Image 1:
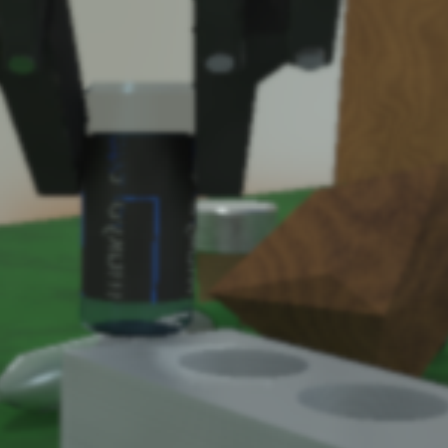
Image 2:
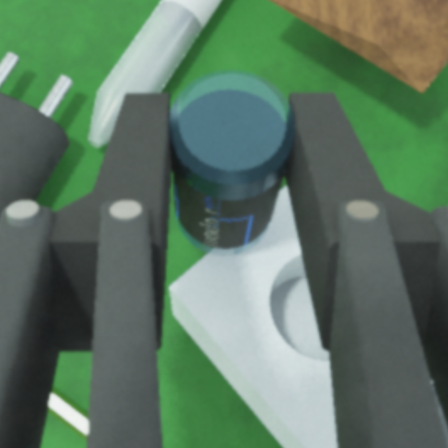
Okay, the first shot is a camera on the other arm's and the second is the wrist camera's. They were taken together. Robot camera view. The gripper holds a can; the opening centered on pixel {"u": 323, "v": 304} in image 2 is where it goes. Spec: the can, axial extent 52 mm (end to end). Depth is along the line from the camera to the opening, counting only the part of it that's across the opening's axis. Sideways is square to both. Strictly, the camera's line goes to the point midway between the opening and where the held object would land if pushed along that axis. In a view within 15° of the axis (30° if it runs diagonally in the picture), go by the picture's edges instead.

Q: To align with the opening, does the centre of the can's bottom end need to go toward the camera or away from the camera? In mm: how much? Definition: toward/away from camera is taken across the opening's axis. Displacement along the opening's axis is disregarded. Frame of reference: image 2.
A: Toward, 13.3 mm
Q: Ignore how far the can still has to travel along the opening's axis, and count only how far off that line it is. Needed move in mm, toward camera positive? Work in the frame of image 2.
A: 13.3 mm
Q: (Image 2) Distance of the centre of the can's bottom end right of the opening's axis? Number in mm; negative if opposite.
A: -29.9
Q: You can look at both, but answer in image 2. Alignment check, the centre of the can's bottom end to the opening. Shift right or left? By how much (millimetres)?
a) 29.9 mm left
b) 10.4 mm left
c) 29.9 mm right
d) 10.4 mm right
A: c
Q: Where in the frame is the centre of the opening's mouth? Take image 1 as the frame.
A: [242, 362]
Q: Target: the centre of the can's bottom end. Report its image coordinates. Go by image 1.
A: [135, 328]
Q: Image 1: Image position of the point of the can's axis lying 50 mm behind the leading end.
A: [141, 91]
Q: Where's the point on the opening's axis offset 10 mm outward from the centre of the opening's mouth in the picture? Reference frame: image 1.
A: [245, 312]
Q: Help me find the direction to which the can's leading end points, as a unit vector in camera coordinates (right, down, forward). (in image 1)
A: [0.00, 0.96, 0.27]
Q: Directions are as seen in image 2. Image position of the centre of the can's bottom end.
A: [223, 209]
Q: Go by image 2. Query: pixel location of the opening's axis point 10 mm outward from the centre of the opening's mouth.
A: [329, 294]
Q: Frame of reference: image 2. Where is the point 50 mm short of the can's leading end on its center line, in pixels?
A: [231, 125]
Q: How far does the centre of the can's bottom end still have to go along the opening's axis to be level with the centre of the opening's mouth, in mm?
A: 1.3 mm
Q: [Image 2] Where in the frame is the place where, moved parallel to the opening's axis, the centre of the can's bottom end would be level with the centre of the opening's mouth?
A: [223, 211]
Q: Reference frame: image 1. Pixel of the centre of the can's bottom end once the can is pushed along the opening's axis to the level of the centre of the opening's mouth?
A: [135, 334]
